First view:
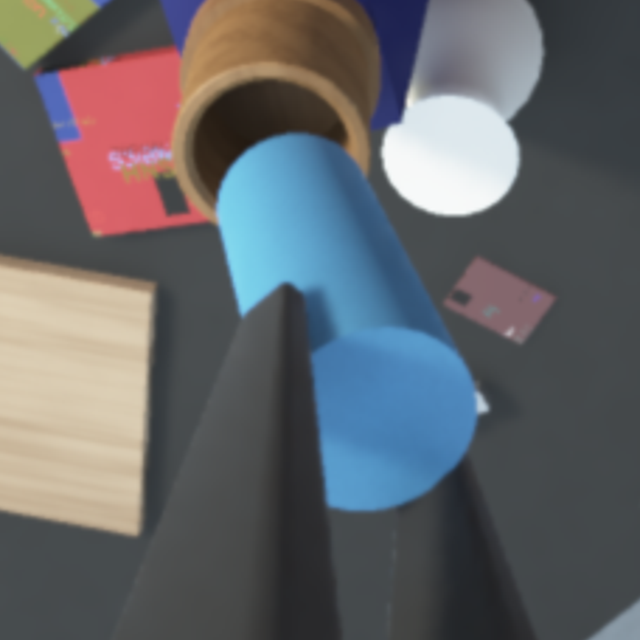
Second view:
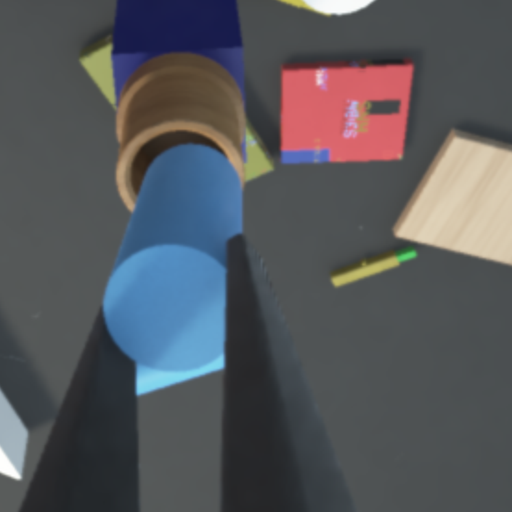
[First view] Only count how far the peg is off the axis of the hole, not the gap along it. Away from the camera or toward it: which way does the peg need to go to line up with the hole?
toward
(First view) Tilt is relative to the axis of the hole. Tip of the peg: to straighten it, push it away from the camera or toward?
Toward
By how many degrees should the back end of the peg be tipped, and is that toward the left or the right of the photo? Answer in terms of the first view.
10°, toward the left.
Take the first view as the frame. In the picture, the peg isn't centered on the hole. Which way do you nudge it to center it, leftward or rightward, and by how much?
Leftward, 4.4 mm
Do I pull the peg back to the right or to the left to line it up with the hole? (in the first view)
left
